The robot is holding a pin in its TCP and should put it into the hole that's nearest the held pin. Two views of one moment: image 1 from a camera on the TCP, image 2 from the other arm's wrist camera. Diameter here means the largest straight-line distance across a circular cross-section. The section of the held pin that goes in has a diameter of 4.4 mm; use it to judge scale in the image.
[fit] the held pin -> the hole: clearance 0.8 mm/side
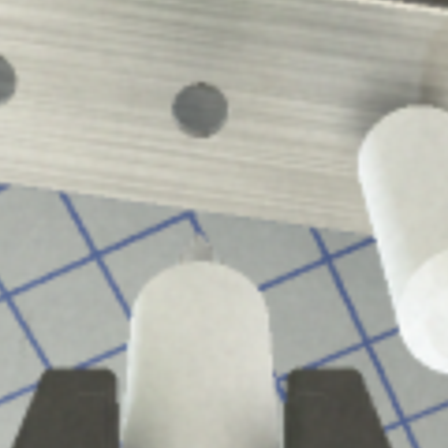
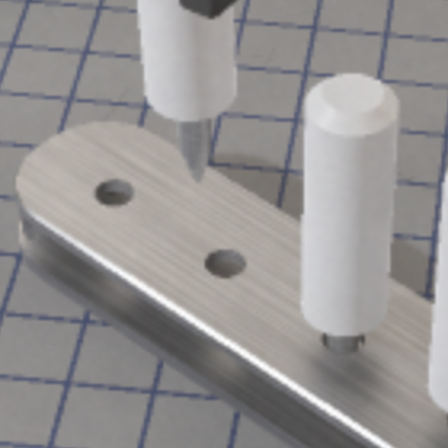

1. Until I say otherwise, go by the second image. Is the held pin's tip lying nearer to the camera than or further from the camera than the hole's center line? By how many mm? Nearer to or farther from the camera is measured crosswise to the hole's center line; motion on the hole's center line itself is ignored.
4.8 mm nearer
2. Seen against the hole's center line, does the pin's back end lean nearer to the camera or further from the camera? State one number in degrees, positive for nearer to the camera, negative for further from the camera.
3
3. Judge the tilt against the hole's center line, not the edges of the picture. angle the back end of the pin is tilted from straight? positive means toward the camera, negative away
+3°
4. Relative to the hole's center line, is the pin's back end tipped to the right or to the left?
left
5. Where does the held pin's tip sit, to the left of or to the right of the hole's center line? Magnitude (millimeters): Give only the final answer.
3.5 mm left
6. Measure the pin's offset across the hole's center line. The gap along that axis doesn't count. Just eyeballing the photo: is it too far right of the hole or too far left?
It's too far left.
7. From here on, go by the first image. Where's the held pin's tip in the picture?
(199, 237)
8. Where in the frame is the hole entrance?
(200, 110)
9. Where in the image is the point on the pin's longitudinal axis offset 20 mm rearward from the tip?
(200, 340)
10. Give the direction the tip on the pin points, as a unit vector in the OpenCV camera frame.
[0.00, -0.56, 0.83]
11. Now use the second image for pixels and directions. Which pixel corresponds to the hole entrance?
(225, 263)
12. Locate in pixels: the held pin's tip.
(198, 182)
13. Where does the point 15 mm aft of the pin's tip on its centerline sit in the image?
(192, 101)
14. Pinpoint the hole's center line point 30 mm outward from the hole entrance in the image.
(222, 104)
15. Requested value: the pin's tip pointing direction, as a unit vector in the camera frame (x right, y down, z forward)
[-0.02, 0.68, 0.73]
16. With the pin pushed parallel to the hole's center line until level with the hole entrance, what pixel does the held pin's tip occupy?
(201, 287)
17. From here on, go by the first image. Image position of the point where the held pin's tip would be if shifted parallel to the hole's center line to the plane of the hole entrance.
(199, 165)
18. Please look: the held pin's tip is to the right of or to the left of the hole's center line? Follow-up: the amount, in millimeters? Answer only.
0.1 mm left
